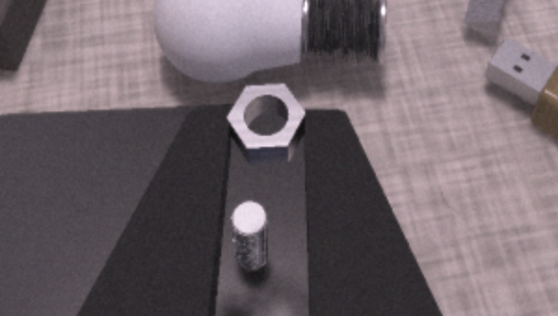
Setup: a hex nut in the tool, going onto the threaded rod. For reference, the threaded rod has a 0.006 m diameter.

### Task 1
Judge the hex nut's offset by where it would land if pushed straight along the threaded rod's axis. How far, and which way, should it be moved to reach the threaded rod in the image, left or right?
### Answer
4 mm left
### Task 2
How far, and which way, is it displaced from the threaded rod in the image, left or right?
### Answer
4 mm right
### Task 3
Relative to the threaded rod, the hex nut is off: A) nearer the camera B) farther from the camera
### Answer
A
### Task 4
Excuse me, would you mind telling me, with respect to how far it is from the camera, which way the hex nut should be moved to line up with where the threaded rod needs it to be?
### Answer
Farther from the camera
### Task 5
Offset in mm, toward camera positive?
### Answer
1 mm
